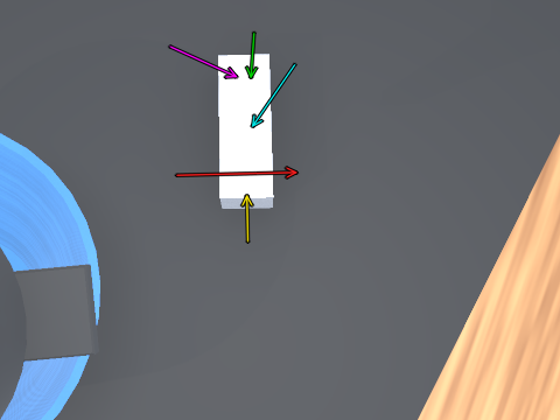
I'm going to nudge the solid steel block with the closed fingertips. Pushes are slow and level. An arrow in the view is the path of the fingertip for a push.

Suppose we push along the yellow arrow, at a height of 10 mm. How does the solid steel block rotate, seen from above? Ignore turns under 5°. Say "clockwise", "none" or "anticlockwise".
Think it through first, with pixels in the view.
The push goes from (247, 241) to (246, 196).
In the view, it goes mostly up.
The center of mass is at (245, 132).
The push's line passes through the center of mass.
Pushing up, through the center of mass, slides it with almost no turn.
Answer: none
